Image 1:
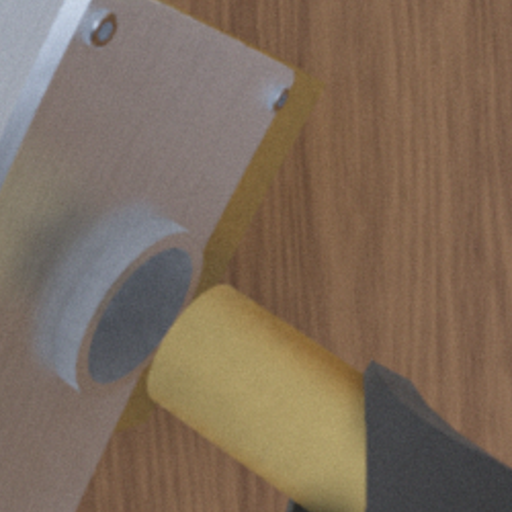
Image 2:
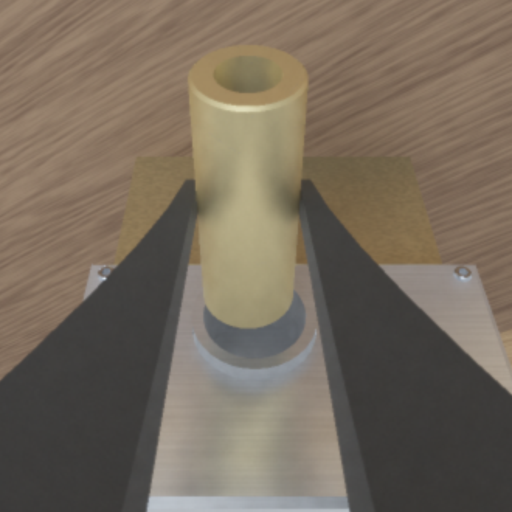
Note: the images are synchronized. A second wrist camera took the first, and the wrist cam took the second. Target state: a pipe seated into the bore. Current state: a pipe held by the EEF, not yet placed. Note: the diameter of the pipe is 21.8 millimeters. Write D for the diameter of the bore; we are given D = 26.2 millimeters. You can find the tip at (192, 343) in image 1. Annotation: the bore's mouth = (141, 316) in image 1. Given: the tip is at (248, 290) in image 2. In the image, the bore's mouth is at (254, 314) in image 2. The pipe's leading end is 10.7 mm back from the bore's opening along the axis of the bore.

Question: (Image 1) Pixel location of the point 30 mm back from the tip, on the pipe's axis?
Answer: (346, 448)

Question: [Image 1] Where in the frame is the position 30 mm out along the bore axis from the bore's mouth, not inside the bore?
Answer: (288, 417)

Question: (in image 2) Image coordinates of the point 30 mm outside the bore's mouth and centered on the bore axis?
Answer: (255, 231)

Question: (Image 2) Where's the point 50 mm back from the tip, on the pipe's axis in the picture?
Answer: (248, 125)

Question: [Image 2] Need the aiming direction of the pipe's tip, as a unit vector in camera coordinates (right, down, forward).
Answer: [0.00, 0.76, 0.65]

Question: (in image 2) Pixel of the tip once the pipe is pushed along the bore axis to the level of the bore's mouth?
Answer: (248, 317)

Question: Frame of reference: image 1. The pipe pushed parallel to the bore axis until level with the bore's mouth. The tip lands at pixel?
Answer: (142, 308)

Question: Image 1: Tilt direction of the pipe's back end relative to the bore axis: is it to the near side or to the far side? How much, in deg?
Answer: near side, 1 degree

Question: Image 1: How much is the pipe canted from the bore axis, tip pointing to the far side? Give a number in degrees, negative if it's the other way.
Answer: +1

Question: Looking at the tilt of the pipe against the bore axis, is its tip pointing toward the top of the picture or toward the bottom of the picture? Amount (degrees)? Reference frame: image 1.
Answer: 0 degrees

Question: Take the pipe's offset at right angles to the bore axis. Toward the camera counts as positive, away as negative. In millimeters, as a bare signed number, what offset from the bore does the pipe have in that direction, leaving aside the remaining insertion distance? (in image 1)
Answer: 1.6
